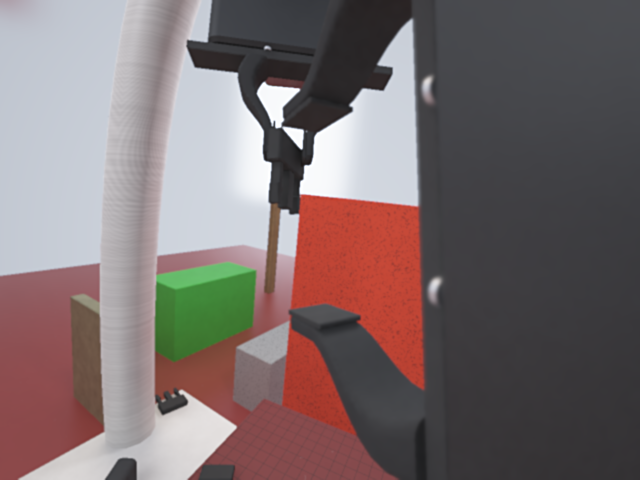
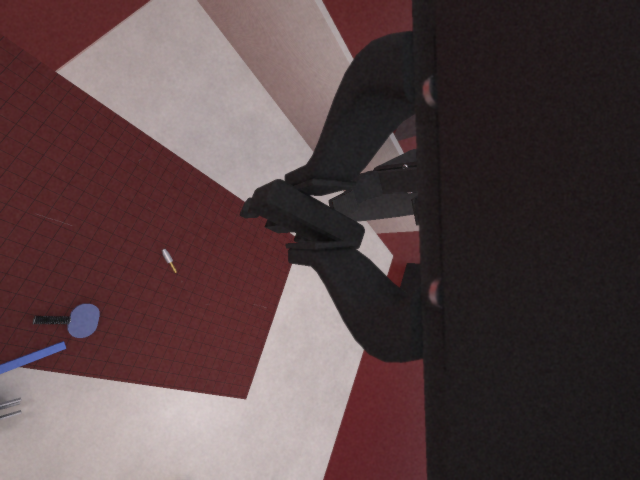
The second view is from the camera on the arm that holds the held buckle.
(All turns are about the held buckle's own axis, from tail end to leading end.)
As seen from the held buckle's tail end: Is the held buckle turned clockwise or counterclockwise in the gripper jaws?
Clockwise
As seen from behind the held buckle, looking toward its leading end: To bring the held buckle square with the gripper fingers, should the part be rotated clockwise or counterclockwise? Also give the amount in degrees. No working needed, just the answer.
Counterclockwise, 25.6 degrees
